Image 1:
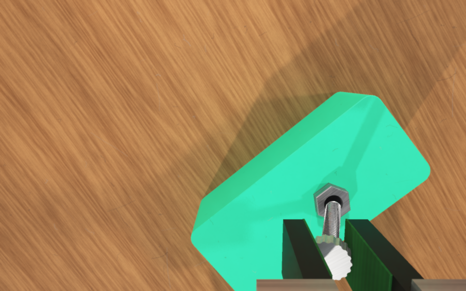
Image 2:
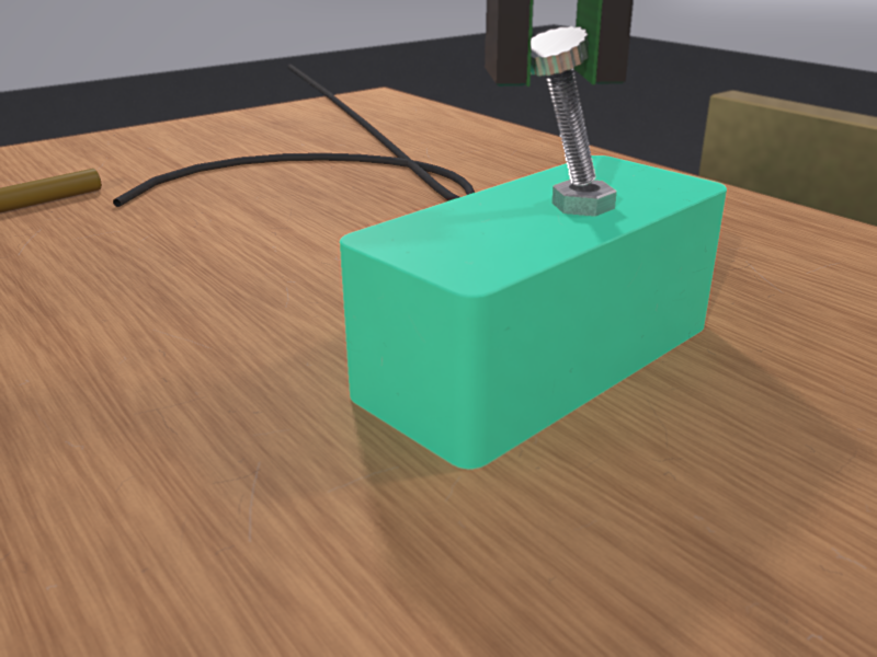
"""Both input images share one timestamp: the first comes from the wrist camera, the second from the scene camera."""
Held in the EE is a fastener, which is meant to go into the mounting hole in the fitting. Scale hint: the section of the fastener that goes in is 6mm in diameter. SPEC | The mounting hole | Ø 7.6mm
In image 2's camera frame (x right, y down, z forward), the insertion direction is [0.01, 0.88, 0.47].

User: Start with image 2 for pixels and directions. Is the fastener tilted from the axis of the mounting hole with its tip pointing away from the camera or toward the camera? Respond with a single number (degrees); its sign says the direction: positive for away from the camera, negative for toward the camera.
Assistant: 14
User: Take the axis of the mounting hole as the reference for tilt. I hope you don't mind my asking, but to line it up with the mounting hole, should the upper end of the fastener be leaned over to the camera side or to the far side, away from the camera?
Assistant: Far side
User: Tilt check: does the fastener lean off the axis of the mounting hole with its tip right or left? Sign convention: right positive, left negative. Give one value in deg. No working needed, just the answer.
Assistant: 15
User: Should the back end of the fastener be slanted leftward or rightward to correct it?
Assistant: It should be slanted rightward.
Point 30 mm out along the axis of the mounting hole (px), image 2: (595, 58)
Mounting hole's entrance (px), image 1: (333, 204)
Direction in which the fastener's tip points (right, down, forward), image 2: [0.30, 0.75, 0.60]
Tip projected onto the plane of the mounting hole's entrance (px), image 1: (332, 205)
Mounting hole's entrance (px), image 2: (584, 187)
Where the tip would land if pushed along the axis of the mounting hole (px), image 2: (583, 188)
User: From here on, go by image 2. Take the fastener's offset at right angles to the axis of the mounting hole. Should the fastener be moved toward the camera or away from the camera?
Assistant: away from the camera
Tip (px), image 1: (333, 207)
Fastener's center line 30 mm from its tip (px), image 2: (557, 62)
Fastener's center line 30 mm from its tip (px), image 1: (328, 252)
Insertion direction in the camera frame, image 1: [0.00, -0.18, 0.98]
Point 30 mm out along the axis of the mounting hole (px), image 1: (359, 236)
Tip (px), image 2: (583, 179)
